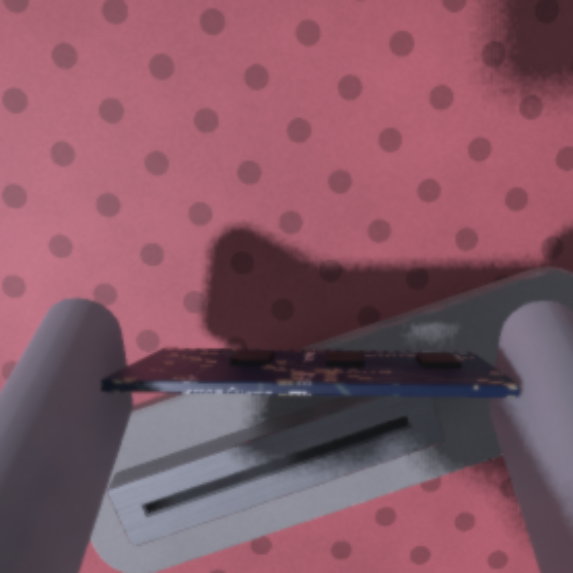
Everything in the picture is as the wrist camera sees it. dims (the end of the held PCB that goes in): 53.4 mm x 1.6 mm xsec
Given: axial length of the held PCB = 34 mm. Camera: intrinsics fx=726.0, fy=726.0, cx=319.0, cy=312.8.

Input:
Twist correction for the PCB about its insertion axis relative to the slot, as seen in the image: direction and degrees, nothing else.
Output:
counterclockwise 19°

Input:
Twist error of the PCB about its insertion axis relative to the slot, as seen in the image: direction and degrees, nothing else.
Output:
clockwise 19°

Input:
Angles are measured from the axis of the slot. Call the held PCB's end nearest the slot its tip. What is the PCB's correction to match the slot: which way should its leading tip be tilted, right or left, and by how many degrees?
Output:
Left, 4 degrees

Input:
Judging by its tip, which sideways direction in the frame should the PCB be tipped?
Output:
Left

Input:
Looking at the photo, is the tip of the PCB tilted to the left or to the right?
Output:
To the right.

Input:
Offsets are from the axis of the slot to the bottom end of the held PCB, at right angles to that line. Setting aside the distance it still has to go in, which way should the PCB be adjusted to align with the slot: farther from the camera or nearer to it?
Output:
Farther

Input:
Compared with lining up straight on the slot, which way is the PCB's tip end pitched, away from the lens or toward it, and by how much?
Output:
Away from the lens, 9°

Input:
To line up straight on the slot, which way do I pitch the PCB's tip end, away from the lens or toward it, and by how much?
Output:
Toward the lens, 9°

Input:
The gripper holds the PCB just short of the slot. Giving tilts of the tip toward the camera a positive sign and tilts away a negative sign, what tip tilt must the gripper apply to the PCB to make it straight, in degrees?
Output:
+9°

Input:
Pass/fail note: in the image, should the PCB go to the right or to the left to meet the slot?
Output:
To the left

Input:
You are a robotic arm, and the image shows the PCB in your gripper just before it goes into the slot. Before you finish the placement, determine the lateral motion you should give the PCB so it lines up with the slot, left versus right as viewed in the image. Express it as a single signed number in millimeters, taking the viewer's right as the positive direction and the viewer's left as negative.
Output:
-9 mm

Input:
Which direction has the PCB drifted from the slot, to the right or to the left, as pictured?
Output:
It has drifted to the right.
